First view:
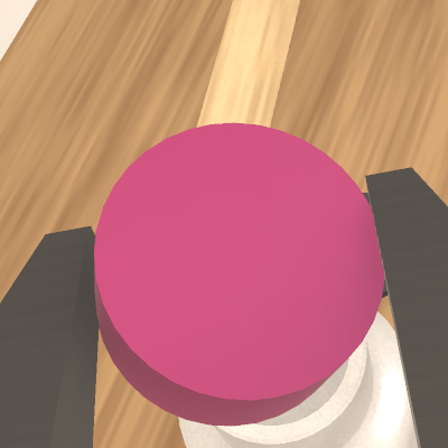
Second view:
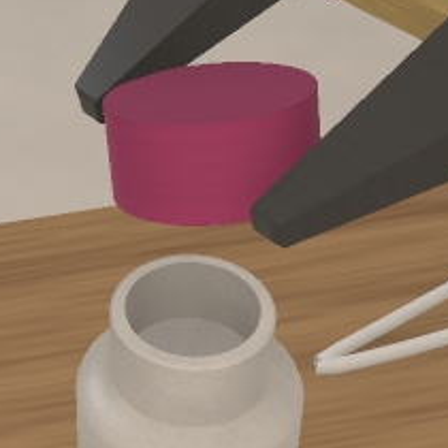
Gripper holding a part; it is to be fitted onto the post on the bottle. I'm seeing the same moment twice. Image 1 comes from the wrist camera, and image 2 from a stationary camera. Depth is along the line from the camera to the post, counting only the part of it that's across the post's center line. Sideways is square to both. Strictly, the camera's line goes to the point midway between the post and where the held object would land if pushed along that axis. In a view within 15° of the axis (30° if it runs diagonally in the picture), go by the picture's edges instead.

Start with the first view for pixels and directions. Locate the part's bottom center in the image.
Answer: x=225, y=295
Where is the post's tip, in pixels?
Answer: x=273, y=350
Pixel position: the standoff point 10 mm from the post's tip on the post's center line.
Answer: x=265, y=332
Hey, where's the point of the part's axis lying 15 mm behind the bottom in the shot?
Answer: x=237, y=265
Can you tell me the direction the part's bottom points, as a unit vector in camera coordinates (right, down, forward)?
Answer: [-0.16, 0.42, 0.90]
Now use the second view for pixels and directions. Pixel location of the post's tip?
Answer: x=192, y=307
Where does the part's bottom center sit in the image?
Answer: x=216, y=187
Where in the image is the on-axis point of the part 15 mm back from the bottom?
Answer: x=210, y=119
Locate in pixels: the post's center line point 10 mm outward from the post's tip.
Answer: x=193, y=275
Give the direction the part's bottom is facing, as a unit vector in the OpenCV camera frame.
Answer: [0.13, 0.93, 0.35]
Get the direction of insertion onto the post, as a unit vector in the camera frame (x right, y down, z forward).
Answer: [0.06, 0.76, 0.64]
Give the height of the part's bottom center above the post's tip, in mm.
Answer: 35.8
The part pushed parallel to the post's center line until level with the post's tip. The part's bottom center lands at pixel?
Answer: x=209, y=308
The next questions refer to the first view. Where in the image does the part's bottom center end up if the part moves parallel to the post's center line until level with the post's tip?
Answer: x=262, y=365
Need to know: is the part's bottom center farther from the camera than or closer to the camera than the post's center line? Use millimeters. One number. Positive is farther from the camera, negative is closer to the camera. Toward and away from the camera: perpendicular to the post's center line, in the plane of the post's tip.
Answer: -1.8
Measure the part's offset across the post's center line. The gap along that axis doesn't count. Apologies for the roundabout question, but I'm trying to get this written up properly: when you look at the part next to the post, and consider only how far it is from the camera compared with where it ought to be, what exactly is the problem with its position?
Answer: It's too close to the camera
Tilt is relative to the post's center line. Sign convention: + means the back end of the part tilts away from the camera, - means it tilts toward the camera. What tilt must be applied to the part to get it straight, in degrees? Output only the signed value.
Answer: +14
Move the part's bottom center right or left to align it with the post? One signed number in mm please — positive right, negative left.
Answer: 3.4
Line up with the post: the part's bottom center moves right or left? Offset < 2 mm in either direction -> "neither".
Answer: right
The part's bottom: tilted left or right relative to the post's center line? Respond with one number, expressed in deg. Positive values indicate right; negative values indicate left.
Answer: -15
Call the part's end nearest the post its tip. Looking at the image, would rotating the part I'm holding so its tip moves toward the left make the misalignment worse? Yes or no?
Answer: Yes
